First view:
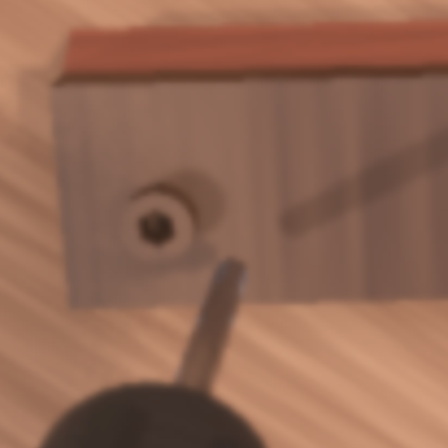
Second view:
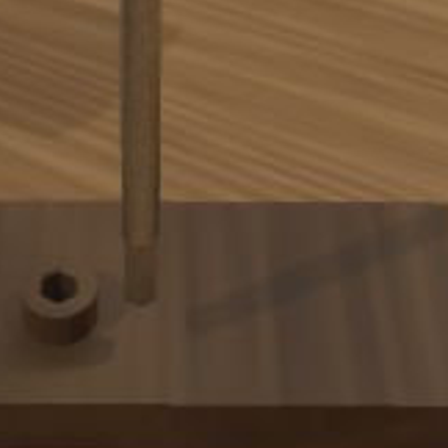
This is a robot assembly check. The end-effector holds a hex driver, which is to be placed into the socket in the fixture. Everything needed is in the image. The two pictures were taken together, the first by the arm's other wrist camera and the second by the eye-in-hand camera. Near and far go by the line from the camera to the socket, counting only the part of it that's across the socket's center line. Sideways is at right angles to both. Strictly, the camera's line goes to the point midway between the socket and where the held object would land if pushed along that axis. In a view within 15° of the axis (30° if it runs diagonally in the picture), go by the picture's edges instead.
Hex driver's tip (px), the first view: (232, 272)
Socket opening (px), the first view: (156, 229)
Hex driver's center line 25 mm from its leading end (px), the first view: (207, 345)
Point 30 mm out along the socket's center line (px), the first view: (112, 311)
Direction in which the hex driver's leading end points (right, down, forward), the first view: [-0.03, -0.27, 0.96]
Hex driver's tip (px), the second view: (140, 294)
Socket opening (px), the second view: (59, 285)
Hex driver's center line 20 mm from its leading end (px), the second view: (140, 165)
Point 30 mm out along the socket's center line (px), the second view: (51, 92)
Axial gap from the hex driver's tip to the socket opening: 4.1 mm
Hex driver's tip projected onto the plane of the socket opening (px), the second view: (140, 318)
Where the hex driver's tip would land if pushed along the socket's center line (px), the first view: (236, 261)
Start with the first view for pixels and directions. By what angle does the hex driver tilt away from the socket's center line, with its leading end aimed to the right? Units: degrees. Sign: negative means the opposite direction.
0
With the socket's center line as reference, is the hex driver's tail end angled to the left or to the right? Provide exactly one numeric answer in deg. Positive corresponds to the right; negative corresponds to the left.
0
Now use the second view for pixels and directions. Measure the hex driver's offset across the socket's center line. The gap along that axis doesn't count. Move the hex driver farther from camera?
Yes
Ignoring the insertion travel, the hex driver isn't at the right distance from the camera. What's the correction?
Move it farther from the camera.
